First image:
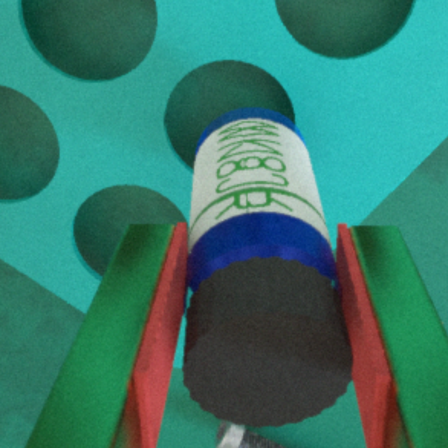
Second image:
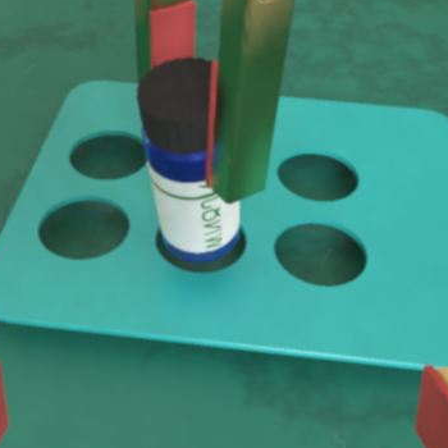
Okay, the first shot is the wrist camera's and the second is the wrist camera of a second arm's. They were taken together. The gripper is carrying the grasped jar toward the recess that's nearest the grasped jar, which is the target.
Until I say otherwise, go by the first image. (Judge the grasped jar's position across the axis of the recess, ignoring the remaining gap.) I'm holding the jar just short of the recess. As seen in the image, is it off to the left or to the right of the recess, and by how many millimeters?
To the right, 7 mm
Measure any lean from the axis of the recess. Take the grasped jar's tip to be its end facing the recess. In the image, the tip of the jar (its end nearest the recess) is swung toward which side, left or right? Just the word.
left
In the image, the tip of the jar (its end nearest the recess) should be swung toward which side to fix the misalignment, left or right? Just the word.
right
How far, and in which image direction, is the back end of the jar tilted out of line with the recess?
4° to the right
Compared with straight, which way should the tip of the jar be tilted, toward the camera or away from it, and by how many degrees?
Away from the camera, 9°
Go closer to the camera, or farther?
Closer.
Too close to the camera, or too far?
Too far.
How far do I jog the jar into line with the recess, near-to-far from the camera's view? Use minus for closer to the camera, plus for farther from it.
-4 mm
